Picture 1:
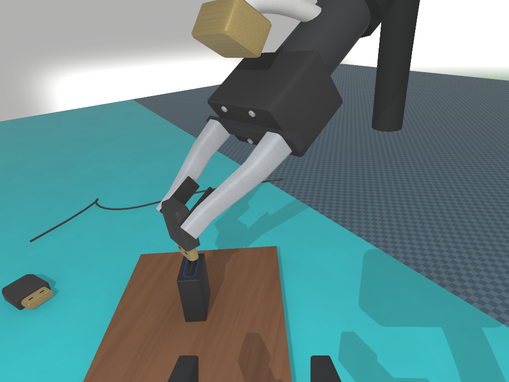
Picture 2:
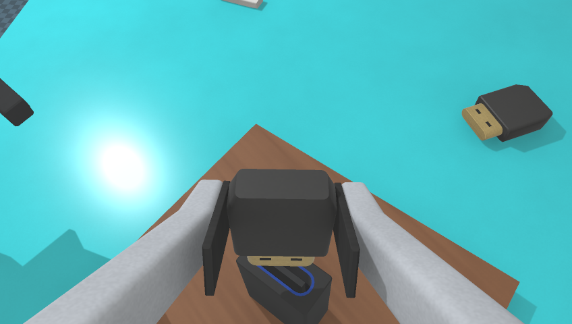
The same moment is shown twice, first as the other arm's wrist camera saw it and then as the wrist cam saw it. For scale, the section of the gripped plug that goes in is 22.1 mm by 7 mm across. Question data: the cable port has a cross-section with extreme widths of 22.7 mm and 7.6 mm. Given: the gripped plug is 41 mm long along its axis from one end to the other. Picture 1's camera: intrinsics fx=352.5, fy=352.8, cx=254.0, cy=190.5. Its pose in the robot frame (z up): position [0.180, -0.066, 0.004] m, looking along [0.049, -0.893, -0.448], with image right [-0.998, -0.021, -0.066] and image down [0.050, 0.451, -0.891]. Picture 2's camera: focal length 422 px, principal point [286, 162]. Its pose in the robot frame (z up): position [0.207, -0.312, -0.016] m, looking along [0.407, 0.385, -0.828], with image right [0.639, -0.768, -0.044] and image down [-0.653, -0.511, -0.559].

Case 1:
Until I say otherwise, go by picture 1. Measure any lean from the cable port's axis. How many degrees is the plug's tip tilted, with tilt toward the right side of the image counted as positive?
5.1°
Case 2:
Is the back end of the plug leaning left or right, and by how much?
Left, 5.1°
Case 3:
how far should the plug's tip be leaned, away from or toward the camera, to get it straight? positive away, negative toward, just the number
+1.6°
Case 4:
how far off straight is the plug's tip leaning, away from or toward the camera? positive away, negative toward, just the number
-1.6°
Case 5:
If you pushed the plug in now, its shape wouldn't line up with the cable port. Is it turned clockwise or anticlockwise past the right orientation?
It's turned anticlockwise past it.
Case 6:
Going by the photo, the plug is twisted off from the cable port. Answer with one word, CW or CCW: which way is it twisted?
CCW
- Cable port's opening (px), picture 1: [191, 266]
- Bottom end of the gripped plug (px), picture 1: [188, 253]
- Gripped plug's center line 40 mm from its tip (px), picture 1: [174, 206]
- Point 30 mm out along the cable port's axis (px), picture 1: [184, 232]
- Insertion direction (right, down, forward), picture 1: [0.07, 0.89, 0.45]
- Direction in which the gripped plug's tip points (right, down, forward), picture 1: [0.16, 0.88, 0.44]
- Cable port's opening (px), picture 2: [283, 269]
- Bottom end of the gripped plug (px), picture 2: [280, 256]
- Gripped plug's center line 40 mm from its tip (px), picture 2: [282, 186]
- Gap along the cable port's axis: 11.6 mm
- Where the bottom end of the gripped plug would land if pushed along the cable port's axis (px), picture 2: [282, 268]
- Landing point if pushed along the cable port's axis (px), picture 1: [191, 266]
